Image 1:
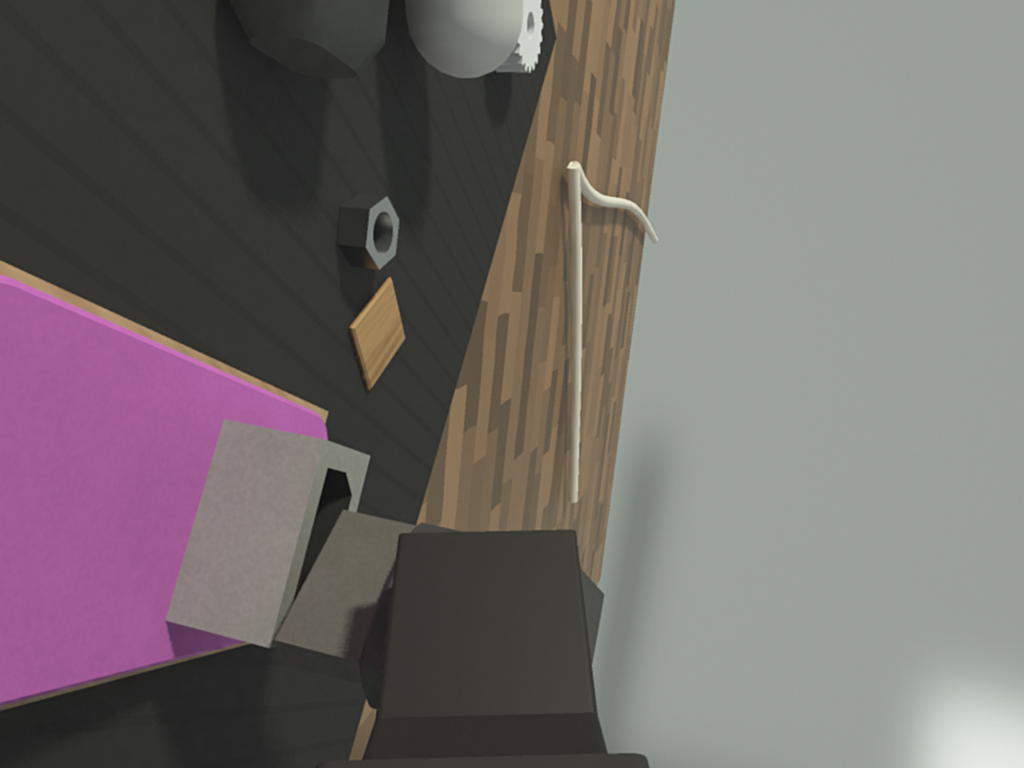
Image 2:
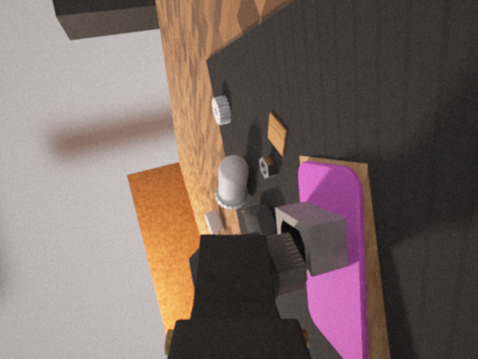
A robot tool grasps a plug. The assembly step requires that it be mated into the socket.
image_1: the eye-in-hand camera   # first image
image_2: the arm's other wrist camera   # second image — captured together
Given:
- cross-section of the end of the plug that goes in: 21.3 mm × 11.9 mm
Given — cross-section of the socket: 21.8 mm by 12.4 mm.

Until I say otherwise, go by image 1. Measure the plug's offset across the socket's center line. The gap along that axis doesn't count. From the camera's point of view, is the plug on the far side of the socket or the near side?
The near side
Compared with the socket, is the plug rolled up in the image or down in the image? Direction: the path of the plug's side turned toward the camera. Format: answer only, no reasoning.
Up
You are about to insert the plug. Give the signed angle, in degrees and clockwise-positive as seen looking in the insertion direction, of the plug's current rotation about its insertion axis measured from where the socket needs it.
+34°
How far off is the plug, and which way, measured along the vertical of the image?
7.3 mm toward the bottom
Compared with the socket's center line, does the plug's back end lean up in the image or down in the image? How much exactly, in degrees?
0°
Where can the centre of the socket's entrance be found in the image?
(325, 541)
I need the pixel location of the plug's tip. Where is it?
(318, 591)
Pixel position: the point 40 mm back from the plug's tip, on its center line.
(588, 658)
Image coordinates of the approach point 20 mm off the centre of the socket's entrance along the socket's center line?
(448, 569)
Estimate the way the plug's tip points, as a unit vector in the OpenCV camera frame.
[-0.97, -0.17, 0.18]
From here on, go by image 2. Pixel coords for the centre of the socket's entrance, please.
(291, 238)
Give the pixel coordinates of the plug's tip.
(294, 256)
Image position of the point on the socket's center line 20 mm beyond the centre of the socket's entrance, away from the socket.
(246, 249)
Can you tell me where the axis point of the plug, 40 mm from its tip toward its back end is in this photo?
(194, 282)
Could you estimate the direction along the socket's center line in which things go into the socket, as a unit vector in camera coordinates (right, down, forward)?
[0.95, -0.16, 0.25]
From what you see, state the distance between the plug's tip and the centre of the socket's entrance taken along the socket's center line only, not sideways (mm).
2.6 mm
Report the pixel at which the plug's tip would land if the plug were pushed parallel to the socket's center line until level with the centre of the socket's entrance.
(300, 254)
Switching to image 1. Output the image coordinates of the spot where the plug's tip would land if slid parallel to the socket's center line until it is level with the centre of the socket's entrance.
(301, 587)
